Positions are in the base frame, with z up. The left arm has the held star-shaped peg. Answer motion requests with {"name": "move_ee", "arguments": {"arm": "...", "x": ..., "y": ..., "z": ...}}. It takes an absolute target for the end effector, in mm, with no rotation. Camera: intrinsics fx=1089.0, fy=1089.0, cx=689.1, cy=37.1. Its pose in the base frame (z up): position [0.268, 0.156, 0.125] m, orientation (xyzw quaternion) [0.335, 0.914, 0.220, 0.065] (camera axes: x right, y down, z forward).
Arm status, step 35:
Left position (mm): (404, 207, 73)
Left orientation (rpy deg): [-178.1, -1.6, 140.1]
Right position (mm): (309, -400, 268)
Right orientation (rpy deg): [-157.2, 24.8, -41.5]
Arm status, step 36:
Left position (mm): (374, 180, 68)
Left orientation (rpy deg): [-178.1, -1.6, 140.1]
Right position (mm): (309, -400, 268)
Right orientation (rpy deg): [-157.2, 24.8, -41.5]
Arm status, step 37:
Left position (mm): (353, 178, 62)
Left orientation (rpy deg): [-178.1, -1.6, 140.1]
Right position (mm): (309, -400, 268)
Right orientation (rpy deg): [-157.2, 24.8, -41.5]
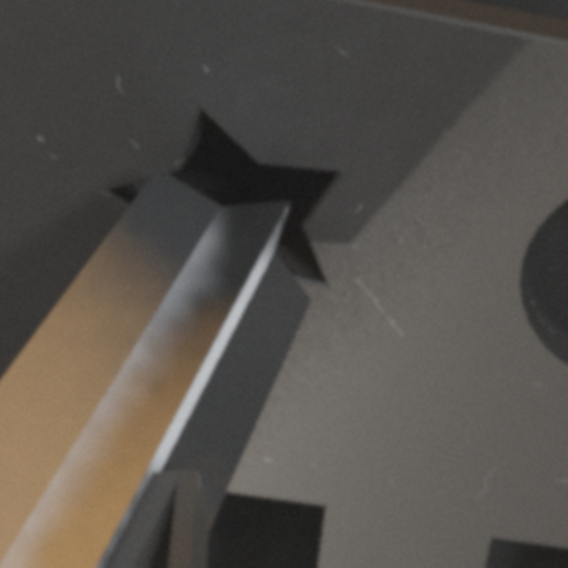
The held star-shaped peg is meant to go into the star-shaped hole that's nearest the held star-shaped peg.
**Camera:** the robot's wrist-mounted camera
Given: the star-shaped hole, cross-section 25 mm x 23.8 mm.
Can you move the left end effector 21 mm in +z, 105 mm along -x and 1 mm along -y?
{"name": "move_ee", "arguments": {"arm": "left", "x": 248, "y": 177, "z": 83}}
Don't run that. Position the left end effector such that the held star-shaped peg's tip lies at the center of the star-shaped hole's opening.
{"name": "move_ee", "arguments": {"arm": "left", "x": 351, "y": 177, "z": 58}}
